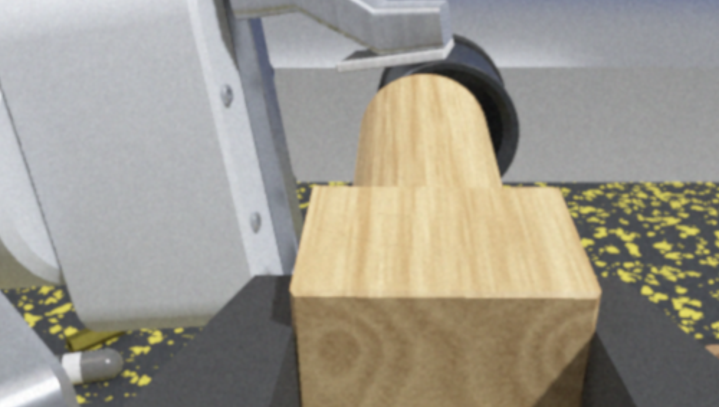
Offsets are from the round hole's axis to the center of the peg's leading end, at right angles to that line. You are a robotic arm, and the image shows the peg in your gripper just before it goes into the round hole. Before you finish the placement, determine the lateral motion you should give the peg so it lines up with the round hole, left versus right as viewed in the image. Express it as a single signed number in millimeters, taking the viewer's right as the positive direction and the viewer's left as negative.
+6.1 mm

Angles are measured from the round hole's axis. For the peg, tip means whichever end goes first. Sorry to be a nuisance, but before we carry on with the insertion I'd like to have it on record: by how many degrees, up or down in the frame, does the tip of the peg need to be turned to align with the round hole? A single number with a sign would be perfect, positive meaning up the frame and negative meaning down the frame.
-10°

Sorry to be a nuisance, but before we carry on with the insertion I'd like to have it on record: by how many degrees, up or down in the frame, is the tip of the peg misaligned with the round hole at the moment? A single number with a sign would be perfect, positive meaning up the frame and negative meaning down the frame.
+10°

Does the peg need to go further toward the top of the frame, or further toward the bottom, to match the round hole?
Further toward the bottom
